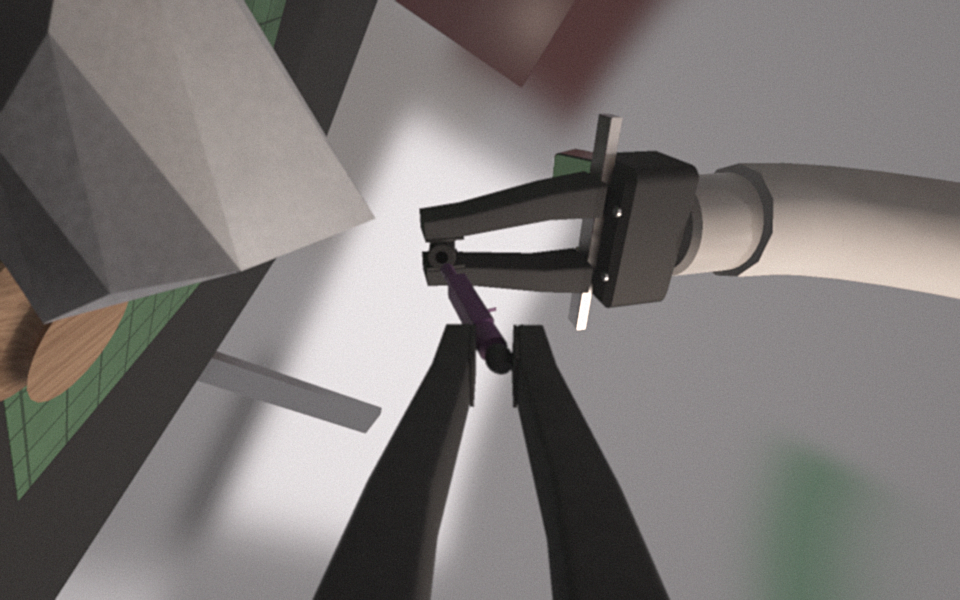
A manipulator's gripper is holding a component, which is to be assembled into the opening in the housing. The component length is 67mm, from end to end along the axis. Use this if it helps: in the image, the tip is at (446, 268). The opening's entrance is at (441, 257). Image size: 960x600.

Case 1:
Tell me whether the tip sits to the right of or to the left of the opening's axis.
Right
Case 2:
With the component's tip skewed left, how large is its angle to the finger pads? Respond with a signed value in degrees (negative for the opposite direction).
21
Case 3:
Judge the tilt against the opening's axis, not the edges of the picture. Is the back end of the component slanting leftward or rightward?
It slants rightward.
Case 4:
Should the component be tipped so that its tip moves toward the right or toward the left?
Its tip should move toward the right.
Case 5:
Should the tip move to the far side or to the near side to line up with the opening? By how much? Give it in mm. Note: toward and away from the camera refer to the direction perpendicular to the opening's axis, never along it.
Near side, 0.4 mm
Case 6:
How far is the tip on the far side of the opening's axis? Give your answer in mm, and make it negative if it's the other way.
0.4
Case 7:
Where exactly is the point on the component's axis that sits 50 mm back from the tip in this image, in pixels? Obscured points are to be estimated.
(485, 335)
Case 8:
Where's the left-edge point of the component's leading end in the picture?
(440, 269)
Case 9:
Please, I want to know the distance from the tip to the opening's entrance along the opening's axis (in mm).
9.9 mm
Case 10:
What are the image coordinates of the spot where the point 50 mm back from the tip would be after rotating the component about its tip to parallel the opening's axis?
(443, 337)
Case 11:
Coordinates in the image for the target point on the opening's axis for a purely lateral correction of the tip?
(440, 267)
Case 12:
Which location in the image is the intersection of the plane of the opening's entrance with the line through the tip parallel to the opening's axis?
(447, 258)
